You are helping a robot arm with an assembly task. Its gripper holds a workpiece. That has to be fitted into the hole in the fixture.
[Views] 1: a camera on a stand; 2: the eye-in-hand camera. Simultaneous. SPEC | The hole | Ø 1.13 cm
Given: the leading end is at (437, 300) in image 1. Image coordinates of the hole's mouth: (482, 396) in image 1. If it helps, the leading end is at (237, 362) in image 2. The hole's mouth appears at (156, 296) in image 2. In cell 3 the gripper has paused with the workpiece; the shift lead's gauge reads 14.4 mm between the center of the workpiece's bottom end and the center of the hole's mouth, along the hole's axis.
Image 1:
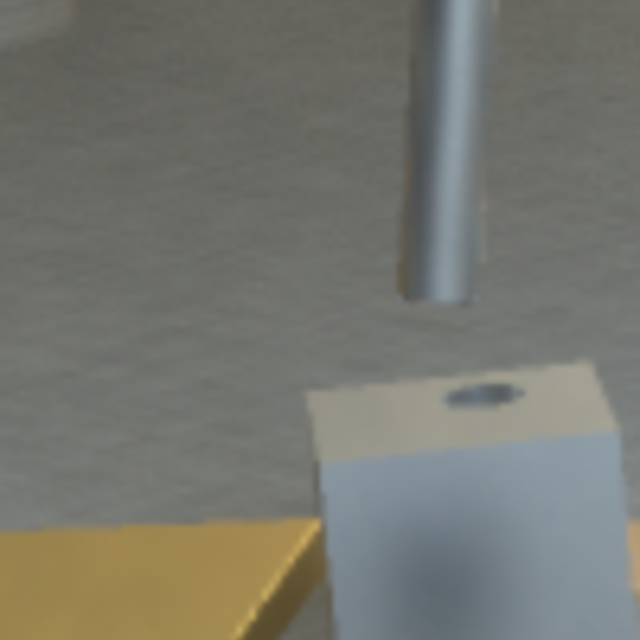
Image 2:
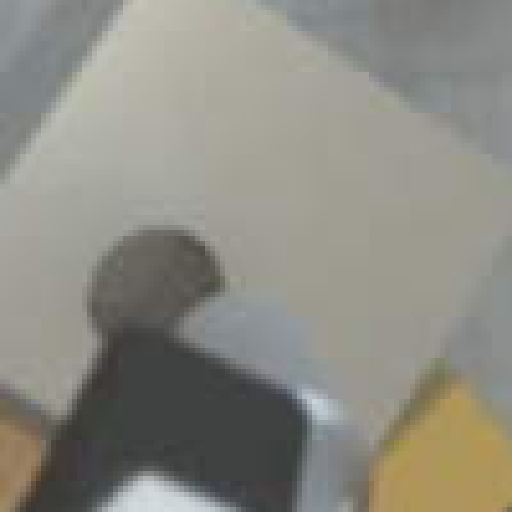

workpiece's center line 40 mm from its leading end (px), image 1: (455, 17)
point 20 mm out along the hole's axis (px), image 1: (470, 258)
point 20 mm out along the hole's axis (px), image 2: (197, 346)
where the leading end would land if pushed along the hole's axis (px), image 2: (206, 325)
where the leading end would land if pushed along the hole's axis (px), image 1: (446, 400)
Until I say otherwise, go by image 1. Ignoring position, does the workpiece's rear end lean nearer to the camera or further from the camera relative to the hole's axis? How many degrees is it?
further, 2°
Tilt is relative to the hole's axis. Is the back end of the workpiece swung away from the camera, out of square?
Yes
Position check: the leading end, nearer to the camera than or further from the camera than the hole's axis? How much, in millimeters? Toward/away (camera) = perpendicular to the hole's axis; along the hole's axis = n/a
0 mm
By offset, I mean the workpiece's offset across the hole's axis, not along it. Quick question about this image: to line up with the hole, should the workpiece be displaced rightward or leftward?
It should be displaced rightward.
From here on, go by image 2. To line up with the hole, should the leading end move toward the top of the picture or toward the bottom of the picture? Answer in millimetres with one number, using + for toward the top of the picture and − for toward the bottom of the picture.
3
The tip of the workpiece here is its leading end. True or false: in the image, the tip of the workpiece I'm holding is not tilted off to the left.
True
